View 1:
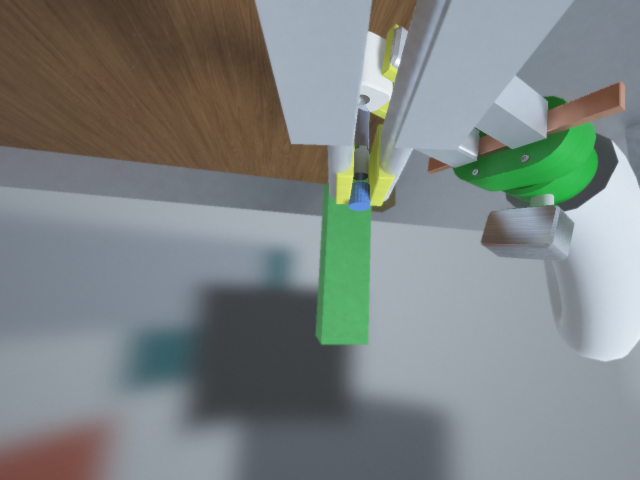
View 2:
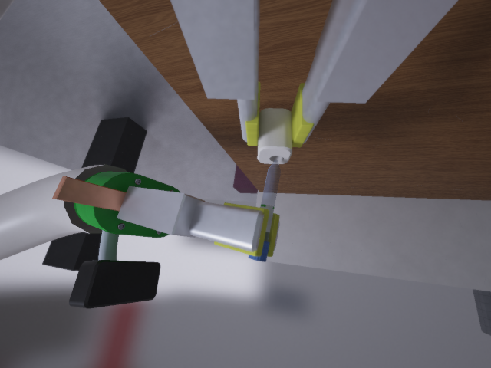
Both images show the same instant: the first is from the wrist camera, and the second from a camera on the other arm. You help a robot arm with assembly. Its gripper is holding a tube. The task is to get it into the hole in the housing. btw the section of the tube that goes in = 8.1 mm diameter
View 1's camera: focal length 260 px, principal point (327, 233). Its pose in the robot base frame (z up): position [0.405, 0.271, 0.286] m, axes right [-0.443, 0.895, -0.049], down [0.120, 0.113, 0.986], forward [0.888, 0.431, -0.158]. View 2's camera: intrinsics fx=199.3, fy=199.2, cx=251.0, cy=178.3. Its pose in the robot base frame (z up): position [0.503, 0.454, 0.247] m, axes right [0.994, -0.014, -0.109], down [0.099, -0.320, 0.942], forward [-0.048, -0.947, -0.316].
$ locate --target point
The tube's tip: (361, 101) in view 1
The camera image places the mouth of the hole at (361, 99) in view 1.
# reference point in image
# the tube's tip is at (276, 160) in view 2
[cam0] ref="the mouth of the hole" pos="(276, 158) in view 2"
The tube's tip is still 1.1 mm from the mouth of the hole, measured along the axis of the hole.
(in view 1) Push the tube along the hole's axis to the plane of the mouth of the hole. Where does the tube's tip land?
(361, 100)
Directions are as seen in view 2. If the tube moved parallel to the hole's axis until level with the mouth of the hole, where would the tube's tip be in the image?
(276, 158)
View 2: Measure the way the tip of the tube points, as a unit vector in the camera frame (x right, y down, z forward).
[0.21, -0.94, 0.25]
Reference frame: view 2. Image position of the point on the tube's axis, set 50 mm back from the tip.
(260, 241)
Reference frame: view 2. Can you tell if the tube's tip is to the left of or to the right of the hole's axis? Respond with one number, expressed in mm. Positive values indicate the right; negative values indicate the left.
-0.1
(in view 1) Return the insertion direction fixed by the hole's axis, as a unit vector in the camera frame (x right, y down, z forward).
[0.06, -0.99, 0.09]
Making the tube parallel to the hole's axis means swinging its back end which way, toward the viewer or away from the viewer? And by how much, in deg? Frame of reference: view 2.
toward, 4°
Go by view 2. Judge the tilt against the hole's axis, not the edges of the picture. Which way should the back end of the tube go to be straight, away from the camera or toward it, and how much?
Toward the camera, 4 degrees.
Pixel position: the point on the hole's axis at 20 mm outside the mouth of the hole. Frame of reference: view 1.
(359, 136)
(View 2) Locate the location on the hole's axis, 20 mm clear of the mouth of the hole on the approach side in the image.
(276, 189)
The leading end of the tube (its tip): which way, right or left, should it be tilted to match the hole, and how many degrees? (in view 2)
Left, 10°
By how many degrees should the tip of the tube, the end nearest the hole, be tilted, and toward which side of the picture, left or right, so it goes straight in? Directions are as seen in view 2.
10° to the left
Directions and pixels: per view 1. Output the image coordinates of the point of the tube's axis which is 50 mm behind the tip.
(359, 187)
